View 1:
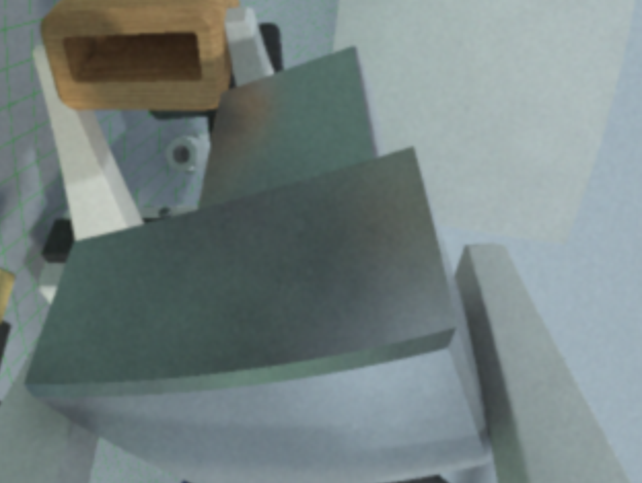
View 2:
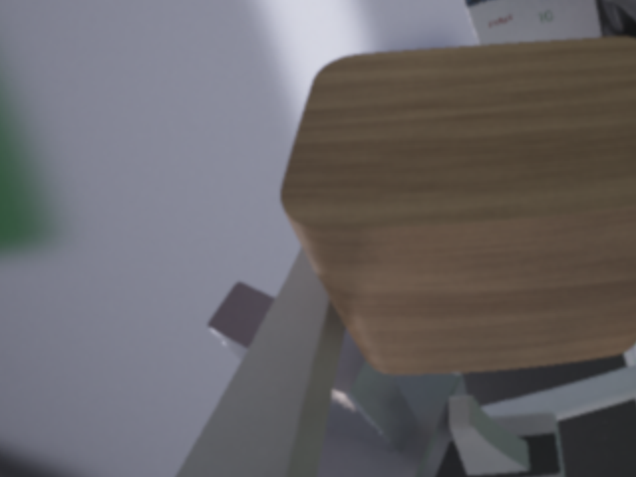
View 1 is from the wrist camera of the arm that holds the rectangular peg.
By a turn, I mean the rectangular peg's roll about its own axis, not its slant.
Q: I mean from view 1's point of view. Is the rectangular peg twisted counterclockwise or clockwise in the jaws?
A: Counterclockwise

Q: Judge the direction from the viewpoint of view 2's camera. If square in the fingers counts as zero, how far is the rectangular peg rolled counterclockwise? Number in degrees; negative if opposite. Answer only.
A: -22

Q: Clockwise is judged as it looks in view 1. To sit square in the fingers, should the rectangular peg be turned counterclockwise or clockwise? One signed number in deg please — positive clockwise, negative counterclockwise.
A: 22
